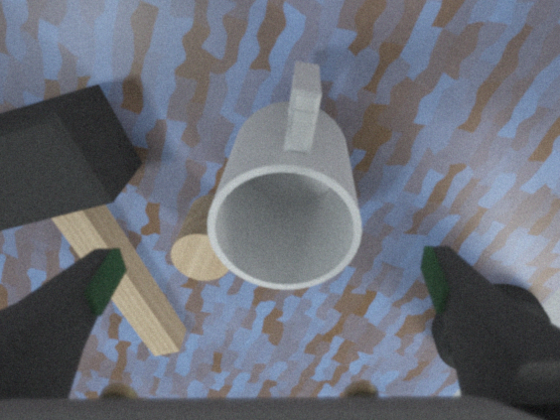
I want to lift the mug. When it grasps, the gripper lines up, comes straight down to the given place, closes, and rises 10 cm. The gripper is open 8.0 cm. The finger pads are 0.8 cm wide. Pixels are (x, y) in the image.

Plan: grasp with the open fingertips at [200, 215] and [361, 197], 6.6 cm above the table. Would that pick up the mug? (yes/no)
yes
